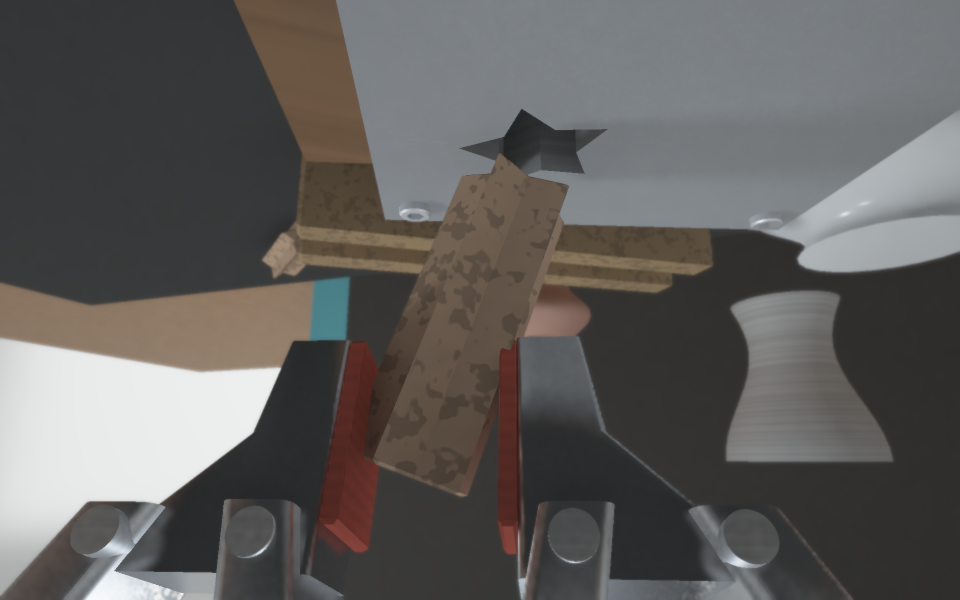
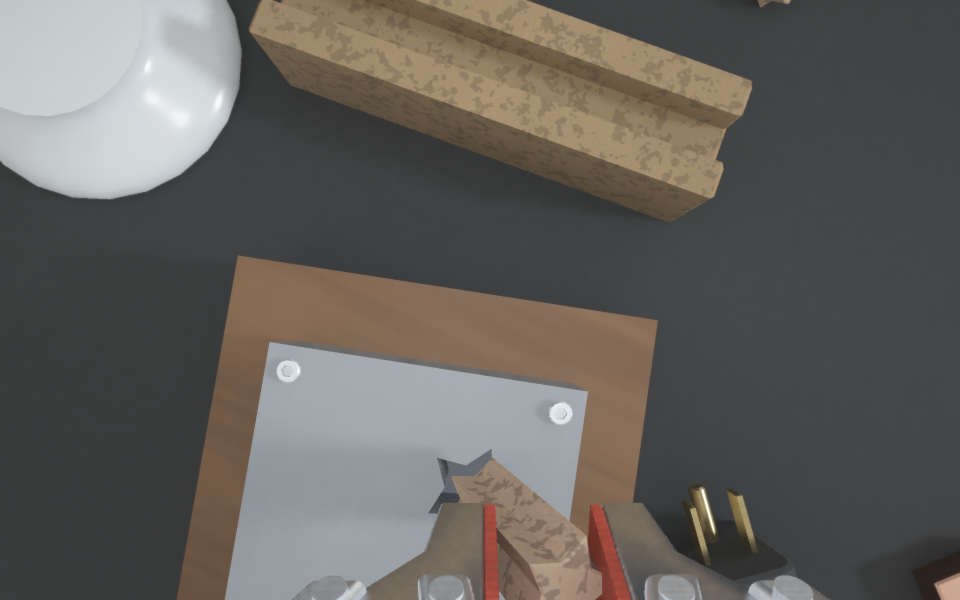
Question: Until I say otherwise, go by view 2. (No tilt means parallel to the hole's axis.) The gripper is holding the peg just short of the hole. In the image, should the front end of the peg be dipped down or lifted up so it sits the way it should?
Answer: down
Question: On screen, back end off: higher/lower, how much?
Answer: Lower, 5.4°
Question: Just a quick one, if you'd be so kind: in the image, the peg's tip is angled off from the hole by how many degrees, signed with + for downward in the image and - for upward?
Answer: -5.4°
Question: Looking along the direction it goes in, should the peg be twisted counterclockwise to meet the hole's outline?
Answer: No.
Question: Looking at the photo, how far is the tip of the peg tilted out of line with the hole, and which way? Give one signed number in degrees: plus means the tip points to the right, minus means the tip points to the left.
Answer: -19.7°
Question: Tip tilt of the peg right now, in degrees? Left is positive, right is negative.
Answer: +19.7°
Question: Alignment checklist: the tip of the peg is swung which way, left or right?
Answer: left
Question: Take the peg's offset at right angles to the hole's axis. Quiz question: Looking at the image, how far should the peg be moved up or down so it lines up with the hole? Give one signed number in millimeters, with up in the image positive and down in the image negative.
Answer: -0.7 mm
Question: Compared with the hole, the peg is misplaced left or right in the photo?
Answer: Right
